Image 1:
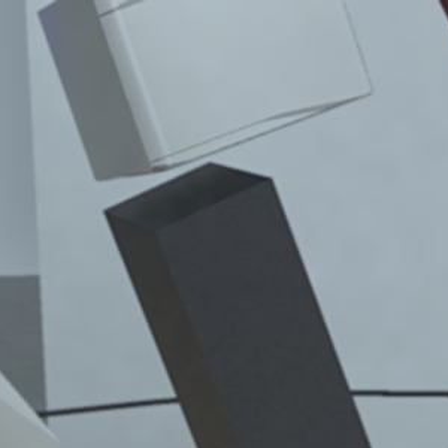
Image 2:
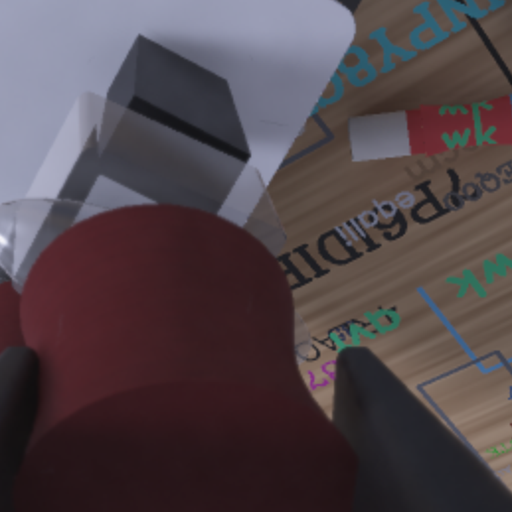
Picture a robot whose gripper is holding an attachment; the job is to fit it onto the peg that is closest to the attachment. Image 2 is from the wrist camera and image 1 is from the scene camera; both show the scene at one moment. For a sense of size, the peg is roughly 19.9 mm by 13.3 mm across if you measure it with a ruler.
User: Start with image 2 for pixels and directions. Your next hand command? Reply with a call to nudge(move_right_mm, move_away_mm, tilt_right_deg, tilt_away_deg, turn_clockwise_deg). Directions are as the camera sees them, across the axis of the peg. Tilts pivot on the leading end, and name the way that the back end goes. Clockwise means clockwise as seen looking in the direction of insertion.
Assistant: nudge(5.0, -3.7, -5, -7, 0)
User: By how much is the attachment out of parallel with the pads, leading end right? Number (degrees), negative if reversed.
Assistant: -7
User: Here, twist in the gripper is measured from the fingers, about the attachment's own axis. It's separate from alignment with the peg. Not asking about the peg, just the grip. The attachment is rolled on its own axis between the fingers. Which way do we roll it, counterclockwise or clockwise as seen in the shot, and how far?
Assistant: Counterclockwise, 29°
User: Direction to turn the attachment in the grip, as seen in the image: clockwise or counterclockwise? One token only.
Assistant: counterclockwise
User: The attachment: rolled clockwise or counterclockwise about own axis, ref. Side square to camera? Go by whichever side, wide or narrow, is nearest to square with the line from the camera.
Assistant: Clockwise
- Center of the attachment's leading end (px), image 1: (226, 140)
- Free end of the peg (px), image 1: (183, 194)
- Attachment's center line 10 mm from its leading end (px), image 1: (195, 49)
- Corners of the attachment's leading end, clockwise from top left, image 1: (92, 183), (282, 112), (380, 91), (161, 173)
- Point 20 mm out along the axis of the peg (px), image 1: (116, 18)
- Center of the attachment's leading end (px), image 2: (138, 195)
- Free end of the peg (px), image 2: (172, 163)
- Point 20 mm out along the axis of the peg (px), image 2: (174, 208)
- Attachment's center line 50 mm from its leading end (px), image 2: (173, 405)
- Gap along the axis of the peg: 4.0 mm
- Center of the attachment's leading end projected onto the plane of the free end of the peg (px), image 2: (138, 186)
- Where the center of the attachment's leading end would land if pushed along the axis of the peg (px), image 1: (239, 175)
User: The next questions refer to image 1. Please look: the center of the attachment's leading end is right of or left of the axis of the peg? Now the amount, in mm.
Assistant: Right, 6.1 mm
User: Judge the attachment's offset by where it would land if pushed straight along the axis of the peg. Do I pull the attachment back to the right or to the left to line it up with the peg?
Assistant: left
